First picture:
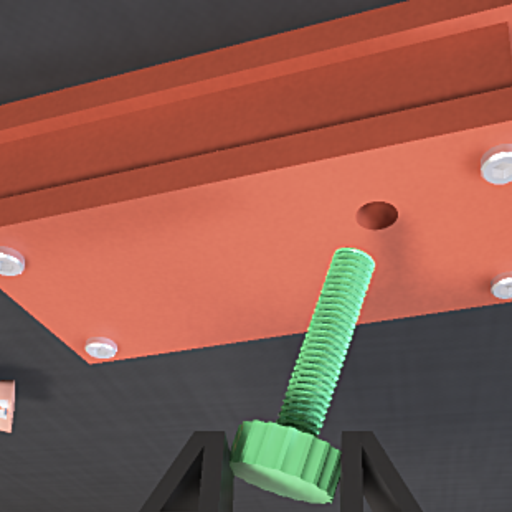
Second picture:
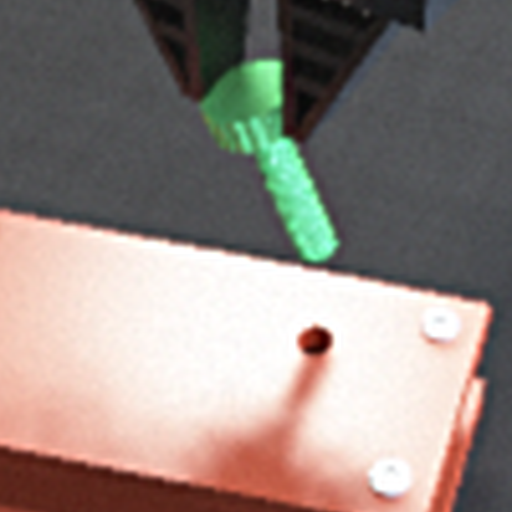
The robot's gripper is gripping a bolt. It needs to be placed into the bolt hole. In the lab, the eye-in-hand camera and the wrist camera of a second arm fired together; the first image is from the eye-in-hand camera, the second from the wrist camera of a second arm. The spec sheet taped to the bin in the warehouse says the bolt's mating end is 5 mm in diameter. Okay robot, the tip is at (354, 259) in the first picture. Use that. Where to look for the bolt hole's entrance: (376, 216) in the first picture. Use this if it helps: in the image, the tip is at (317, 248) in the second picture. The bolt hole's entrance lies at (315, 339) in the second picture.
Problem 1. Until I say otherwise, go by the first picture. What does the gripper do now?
Swing the bolt's rear end 18 degrees right and 4 degrees toward the camera, pivoting on its tip. Move the bolt 2.8 mm right and 5.8 mm away from the camera. Then push it straight in.
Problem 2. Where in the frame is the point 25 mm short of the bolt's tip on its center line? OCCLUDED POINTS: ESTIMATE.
(286, 462)
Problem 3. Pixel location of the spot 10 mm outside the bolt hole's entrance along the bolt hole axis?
(379, 285)
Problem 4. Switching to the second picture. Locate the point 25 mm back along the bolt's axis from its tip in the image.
(254, 106)
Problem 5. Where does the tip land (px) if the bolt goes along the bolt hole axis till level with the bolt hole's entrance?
(317, 301)
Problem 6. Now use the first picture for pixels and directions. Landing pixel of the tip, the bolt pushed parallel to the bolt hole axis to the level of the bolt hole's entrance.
(352, 184)
